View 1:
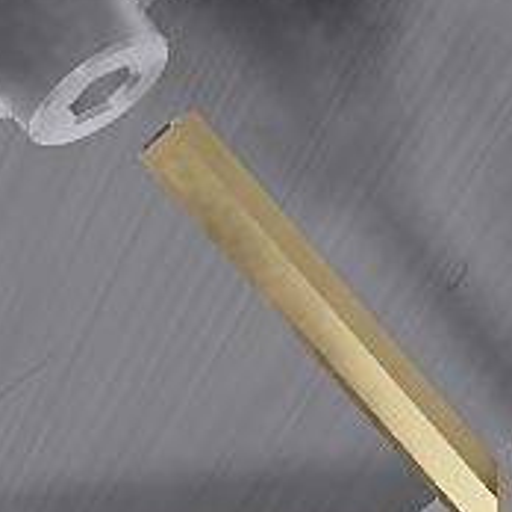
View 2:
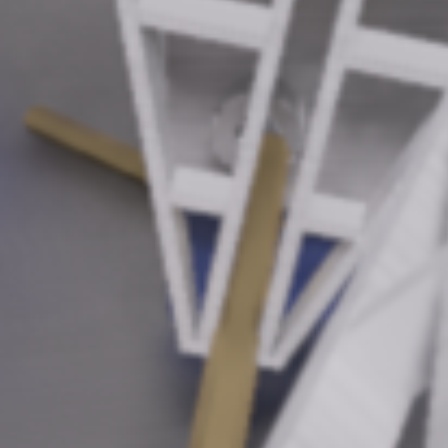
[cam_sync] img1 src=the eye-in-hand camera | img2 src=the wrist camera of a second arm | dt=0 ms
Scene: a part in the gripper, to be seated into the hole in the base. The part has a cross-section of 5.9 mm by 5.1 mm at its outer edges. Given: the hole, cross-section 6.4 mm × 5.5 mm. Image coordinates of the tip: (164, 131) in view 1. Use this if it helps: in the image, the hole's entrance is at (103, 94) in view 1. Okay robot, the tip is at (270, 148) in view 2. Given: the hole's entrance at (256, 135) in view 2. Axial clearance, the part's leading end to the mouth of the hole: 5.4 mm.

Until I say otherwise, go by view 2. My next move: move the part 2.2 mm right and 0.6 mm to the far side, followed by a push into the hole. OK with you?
Not yet. That move goes the wrong way. Tilt the part's rear end 12° to the near side, pivoting on its tip. Roll it 12° counterclockwise, as seen from its rear end. Shift the part 2.2 mm left and 0.6 mm to the far side. Then guide it straight in.
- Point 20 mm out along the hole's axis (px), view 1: (263, 300)
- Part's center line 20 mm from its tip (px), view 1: (336, 329)
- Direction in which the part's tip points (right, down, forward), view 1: [-0.63, -0.74, -0.25]
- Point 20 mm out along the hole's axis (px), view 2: (246, 189)
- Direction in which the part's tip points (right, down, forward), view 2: [-0.05, -0.47, 0.88]
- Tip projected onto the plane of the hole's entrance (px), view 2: (273, 134)
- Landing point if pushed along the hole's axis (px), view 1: (120, 75)
